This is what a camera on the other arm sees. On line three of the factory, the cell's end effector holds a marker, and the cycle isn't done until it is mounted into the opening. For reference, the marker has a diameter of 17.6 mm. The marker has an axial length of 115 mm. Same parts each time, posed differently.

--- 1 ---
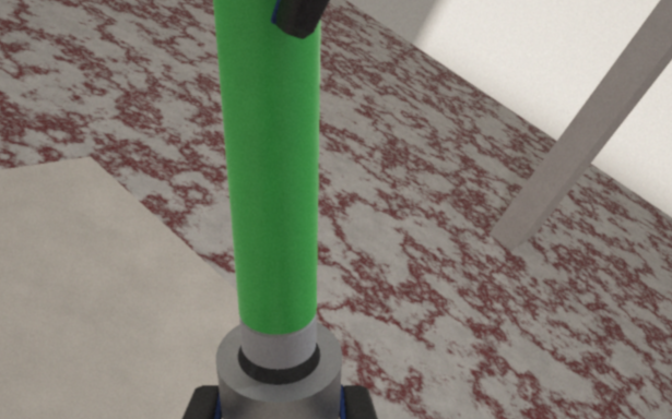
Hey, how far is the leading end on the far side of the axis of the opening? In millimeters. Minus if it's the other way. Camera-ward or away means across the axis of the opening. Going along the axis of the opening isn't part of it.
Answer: 0

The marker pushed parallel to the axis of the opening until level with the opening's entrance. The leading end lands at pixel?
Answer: (279, 354)

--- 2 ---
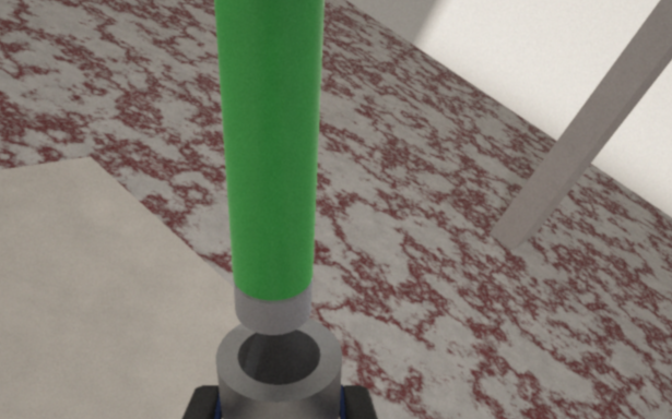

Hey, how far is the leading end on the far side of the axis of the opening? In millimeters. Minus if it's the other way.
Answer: +3

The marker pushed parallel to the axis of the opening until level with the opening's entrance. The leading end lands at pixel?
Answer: (274, 346)

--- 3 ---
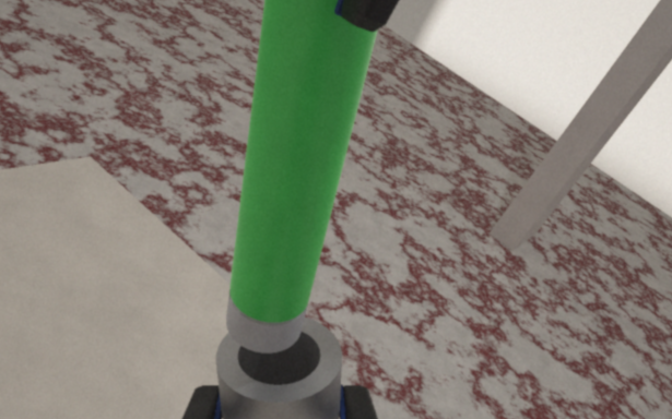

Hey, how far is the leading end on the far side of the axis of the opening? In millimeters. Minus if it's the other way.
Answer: +1

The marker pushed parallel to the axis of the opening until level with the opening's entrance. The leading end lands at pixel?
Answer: (264, 352)

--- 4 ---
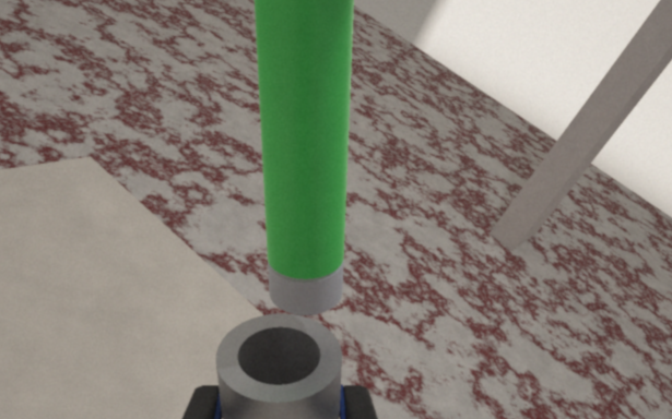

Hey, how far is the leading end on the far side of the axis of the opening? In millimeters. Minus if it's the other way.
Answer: +9

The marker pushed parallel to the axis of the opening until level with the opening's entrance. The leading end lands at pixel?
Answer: (305, 328)

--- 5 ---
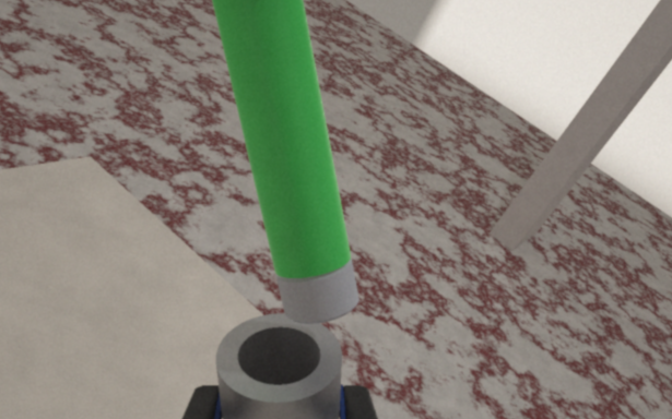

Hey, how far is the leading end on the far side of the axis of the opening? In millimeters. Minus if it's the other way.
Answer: +3

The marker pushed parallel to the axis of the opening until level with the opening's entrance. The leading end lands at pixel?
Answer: (321, 344)

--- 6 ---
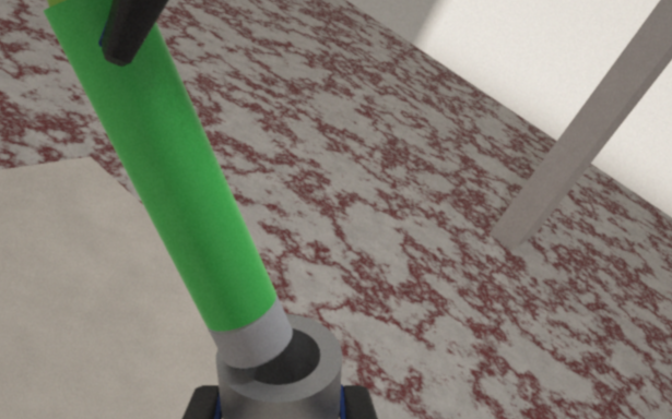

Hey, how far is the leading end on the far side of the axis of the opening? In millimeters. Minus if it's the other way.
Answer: 0

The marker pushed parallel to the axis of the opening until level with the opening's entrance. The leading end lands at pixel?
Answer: (259, 355)
